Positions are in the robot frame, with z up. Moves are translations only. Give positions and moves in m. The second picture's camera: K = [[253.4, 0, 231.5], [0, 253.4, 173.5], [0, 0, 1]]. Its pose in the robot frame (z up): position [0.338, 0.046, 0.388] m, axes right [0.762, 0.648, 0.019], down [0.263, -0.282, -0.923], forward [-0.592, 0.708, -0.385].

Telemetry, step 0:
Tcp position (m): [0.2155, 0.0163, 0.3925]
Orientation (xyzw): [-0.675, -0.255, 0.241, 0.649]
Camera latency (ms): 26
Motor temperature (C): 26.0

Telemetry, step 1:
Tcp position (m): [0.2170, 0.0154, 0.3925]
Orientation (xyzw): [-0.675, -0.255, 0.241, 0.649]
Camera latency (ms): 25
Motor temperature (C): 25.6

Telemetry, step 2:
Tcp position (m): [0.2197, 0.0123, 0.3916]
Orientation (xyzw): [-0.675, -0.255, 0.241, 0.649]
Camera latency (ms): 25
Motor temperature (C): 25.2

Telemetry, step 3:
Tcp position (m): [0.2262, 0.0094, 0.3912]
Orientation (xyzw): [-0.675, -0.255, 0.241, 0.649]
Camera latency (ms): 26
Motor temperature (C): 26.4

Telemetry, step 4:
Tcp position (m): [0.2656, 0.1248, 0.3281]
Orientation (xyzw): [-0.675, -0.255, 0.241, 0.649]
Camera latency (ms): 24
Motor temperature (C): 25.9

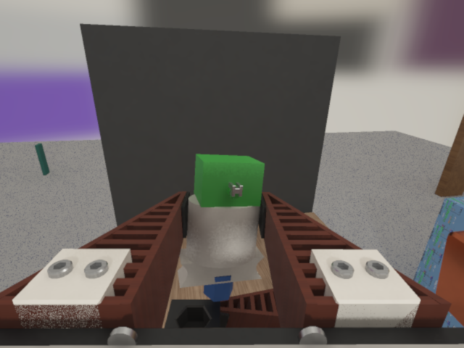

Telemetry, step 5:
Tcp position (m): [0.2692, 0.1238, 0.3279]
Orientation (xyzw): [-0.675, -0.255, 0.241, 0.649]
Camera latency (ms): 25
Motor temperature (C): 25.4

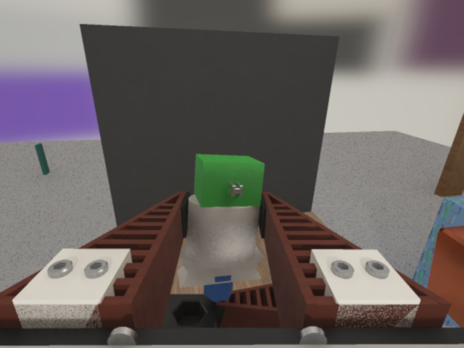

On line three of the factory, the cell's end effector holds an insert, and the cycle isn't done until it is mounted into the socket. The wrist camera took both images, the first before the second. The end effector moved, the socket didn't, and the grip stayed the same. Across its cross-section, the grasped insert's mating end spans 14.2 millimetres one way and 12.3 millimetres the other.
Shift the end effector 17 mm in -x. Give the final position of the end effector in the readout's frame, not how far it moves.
[0.2522, 0.1238, 0.3279]

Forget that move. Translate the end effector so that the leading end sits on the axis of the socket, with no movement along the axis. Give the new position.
[0.2644, 0.1099, 0.3283]

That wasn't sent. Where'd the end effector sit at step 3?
[0.2262, 0.0094, 0.3912]
